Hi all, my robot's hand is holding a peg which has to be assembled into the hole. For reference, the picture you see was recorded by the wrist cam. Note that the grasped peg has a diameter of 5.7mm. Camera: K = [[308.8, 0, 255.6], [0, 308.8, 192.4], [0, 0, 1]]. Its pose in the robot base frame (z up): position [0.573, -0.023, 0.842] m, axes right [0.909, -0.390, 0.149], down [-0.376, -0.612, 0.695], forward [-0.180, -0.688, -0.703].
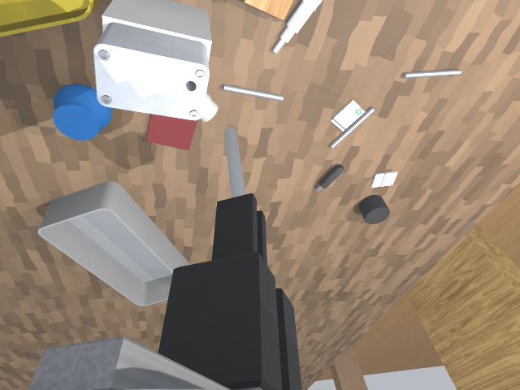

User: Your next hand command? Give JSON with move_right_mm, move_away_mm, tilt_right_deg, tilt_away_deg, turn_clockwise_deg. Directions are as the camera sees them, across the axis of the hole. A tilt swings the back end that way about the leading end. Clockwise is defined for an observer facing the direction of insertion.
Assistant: {"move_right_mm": -18.6, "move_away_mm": 1.2, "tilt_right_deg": 0, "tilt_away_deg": -2, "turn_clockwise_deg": 0}
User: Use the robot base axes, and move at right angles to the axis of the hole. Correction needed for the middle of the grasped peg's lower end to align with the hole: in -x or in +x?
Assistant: -x
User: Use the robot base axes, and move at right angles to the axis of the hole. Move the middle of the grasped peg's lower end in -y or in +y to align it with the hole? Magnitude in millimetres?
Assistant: 6.9 mm +y
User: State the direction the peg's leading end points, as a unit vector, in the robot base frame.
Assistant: [0.02, 0.03, -1.00]
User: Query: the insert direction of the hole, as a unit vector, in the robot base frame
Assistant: [0.00, 0.00, -1.00]
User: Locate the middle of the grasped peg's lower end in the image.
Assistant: (230, 132)
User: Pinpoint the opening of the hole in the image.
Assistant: (191, 86)
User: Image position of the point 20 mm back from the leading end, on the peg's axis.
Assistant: (233, 158)
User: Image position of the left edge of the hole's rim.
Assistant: (185, 86)
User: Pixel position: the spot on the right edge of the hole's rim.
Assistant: (196, 86)
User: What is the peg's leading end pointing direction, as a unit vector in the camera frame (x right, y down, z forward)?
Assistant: [-0.14, -0.72, 0.68]
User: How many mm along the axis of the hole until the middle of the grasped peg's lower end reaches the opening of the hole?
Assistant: 52.9 mm
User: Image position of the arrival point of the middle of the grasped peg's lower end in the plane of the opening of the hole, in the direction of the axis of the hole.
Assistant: (222, 83)
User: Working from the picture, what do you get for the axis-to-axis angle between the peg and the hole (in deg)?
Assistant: 2
